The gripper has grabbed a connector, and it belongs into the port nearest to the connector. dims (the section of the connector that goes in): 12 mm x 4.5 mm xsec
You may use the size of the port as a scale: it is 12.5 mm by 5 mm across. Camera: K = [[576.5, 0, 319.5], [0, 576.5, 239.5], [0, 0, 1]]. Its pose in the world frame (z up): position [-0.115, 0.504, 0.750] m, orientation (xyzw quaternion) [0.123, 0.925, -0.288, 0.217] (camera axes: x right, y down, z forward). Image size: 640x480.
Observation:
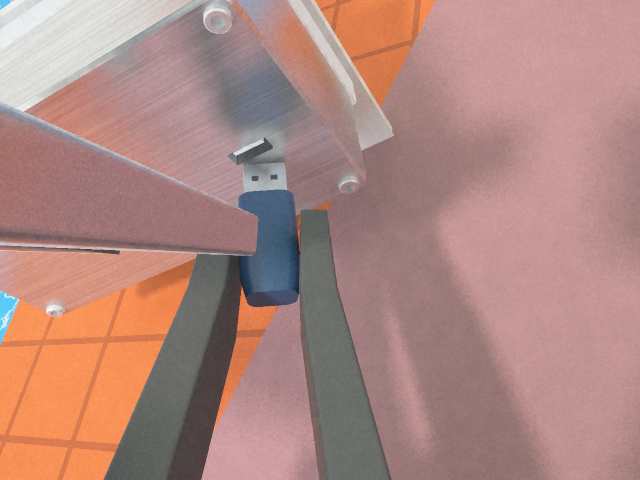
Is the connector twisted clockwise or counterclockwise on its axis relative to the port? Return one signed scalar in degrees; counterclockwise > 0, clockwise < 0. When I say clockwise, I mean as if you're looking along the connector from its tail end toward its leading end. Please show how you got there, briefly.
Across its leading end, its midline runs from (243, 169) to (285, 167)
Matched to the port, that would run from (246, 176) to (282, 160)
So it's rolled about 29° clockwise
Answer: -29

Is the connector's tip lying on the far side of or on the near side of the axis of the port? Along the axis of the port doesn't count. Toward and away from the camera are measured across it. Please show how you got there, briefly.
Leading end at (264, 168), port at (250, 151)
Gap along the axis ≈ 1.2 mm
Pushed straight in, it lands at (264, 165)
Its miss has a component of 14.4 px to the far side
Scale that way ≈ 2.48 px/mm
Offset = 14.4 / 2.48 = 5.8 mm
Answer: Far side

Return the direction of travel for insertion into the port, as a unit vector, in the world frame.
[0.00, -1.00, 0.00]

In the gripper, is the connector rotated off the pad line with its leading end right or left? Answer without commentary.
Left

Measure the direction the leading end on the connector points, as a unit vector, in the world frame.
[0.00, -1.00, 0.00]

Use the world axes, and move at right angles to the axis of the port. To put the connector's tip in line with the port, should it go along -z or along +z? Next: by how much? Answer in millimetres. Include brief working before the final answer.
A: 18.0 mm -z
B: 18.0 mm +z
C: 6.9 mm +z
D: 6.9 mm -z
Move right ≈ -3.7 mm, along [-0.86, 0.00, -0.52]
Move to the far side ≈ -5.8 mm, along [0.52, 0.00, -0.86]
z: -3.7 × -0.52 + -5.8 × -0.86 = 6.9 mm
Answer: C

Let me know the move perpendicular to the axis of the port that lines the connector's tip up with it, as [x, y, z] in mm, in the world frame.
[0.1, 0.0, 6.9]

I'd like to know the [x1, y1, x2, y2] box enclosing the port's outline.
[226, 136, 274, 165]

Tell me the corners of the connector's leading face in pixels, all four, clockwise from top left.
(242, 164), (284, 161), (285, 172), (244, 175)

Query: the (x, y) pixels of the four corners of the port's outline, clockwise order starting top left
(226, 155), (264, 136), (274, 147), (237, 165)

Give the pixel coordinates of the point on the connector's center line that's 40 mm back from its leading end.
(271, 286)

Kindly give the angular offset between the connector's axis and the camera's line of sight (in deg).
47 deg
